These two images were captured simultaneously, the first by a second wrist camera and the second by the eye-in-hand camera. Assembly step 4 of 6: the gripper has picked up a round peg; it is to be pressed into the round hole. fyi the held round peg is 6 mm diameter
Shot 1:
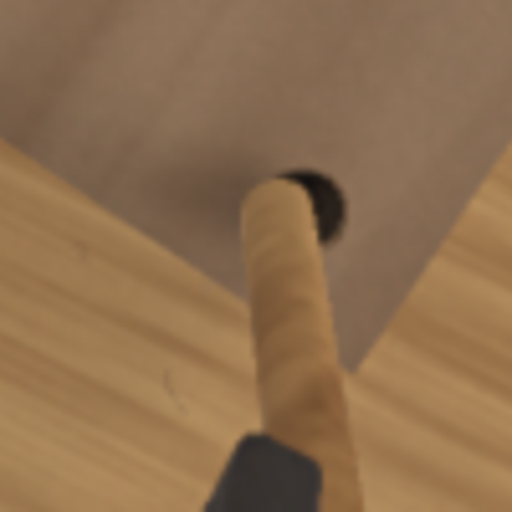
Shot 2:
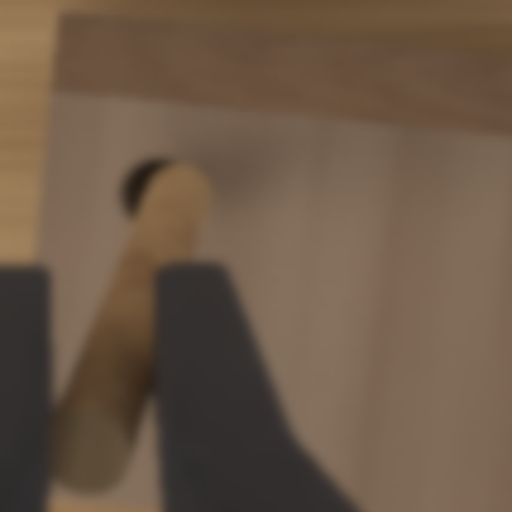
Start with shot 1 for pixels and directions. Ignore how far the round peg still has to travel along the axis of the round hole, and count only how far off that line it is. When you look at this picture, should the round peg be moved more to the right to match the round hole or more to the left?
right
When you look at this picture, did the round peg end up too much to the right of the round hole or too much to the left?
left
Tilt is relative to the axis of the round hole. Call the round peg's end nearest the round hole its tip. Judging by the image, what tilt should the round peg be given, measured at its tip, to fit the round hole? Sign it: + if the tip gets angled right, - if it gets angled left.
8°
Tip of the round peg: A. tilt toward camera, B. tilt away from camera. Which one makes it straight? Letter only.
B
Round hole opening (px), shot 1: (303, 212)
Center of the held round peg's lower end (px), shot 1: (276, 214)
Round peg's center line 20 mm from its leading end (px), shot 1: (296, 360)
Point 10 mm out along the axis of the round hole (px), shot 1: (296, 272)
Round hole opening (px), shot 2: (157, 194)
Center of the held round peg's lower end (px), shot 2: (180, 195)
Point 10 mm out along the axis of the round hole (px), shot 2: (160, 227)
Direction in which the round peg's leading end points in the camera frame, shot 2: [0.18, -0.15, 0.97]
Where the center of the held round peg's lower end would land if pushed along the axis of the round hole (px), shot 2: (179, 189)
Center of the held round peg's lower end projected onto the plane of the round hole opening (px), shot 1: (277, 204)
